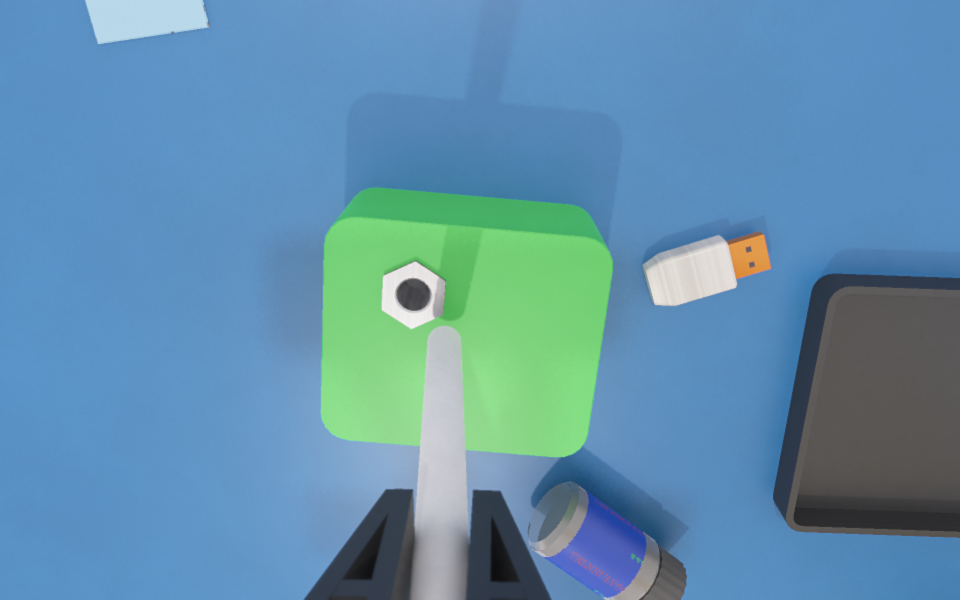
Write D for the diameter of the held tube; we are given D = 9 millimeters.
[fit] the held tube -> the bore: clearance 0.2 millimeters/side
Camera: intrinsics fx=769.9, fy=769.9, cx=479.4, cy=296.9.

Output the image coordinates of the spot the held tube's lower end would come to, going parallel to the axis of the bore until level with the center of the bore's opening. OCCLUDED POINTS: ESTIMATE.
(446, 330)

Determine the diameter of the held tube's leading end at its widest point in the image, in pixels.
33

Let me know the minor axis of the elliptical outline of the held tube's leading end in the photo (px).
31

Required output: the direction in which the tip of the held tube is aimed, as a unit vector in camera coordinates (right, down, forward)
[-0.04, -0.32, 0.95]

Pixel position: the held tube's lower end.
(444, 341)

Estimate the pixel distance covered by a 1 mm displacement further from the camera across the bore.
3.4

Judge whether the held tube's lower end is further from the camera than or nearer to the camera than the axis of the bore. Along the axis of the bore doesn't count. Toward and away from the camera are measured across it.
Further

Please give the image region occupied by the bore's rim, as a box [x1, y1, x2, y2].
[396, 279, 430, 311]

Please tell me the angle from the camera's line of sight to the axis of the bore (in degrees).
20

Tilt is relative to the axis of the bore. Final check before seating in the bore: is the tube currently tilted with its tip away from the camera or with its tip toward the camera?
It is tilted with its tip 2° away from the camera.

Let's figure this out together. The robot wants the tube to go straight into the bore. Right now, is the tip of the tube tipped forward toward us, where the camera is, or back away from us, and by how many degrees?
Back away from us, 2 degrees.
